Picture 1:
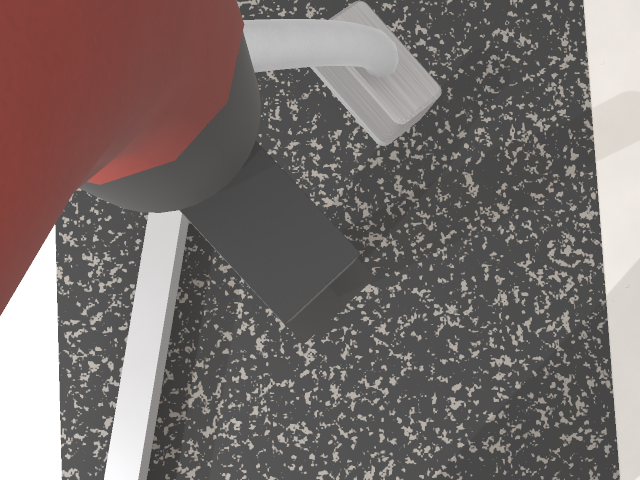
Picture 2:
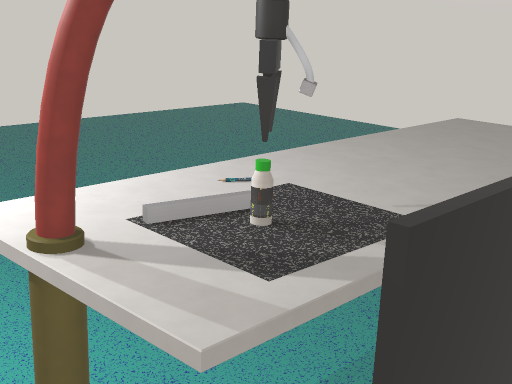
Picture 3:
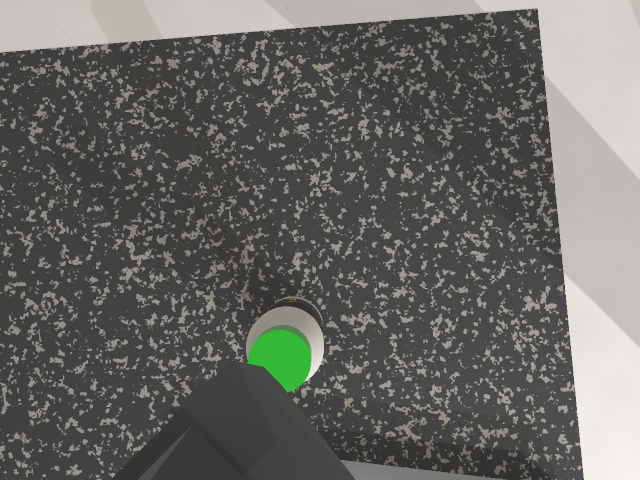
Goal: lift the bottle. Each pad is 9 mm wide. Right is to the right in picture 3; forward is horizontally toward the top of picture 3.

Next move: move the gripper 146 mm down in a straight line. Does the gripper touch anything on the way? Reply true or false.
true
